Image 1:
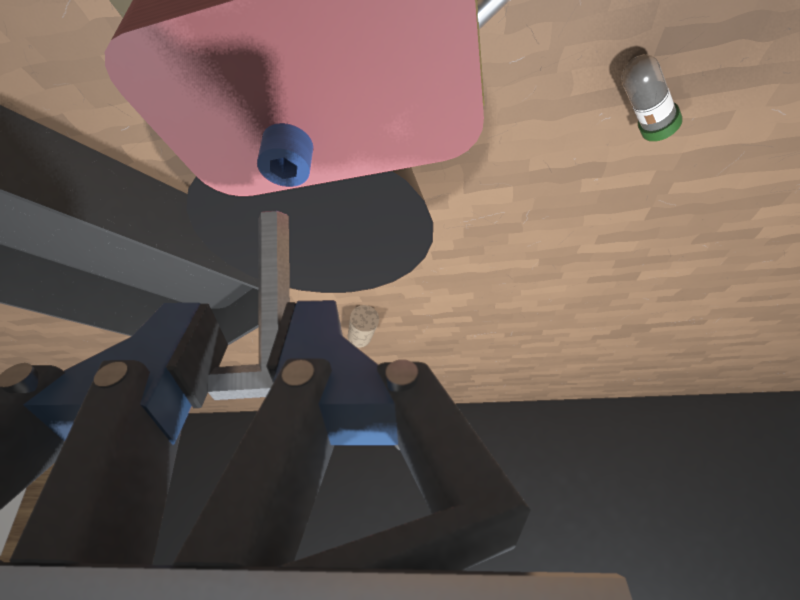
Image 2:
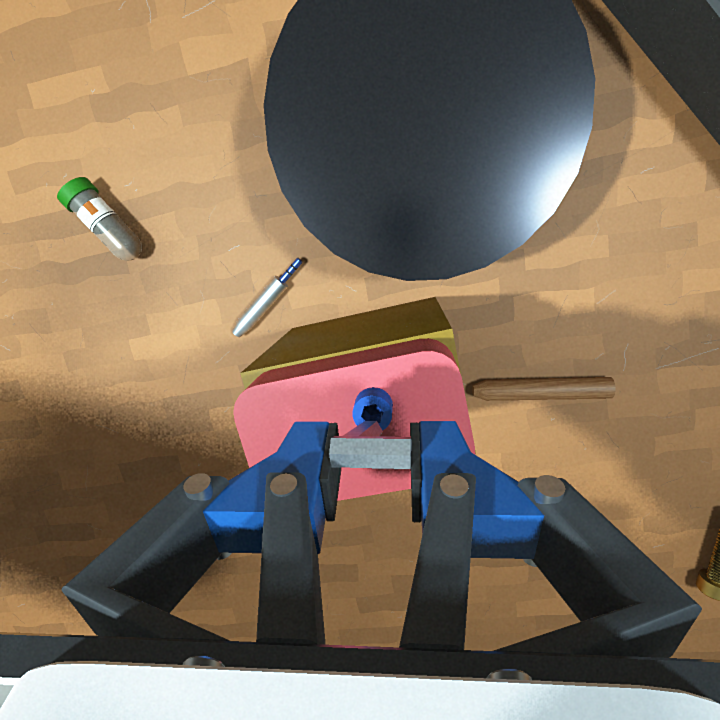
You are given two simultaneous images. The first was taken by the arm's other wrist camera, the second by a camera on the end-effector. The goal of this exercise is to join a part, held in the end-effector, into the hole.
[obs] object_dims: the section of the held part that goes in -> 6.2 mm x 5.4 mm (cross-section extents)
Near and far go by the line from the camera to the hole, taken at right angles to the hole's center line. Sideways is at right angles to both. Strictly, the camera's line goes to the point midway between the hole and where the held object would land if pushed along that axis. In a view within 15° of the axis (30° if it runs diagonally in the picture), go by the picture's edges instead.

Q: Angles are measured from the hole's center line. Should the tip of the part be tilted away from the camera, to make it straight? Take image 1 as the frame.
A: Yes
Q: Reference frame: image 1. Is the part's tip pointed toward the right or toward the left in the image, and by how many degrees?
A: Toward the left, 9.6°
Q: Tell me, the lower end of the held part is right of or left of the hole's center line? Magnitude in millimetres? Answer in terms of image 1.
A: left, 0.3 mm
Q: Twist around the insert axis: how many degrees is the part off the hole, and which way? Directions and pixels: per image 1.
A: 10.9°, clockwise
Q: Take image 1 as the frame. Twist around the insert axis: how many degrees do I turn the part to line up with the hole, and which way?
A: 10.9°, counterclockwise
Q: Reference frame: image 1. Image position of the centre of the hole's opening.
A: (283, 168)
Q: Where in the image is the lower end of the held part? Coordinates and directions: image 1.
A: (273, 215)
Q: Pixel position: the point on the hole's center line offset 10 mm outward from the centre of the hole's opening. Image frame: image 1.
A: (277, 204)
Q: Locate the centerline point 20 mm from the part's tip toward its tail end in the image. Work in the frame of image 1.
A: (274, 312)
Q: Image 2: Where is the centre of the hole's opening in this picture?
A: (372, 414)
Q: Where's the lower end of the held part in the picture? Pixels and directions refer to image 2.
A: (371, 431)
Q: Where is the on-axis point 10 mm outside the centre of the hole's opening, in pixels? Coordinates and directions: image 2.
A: (369, 428)
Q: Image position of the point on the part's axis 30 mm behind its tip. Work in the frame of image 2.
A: (351, 449)
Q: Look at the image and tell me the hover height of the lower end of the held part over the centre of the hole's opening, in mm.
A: 12.6 mm
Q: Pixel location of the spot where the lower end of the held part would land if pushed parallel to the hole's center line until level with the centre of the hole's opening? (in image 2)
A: (373, 413)
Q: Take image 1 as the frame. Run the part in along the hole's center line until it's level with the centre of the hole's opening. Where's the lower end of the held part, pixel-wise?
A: (281, 169)
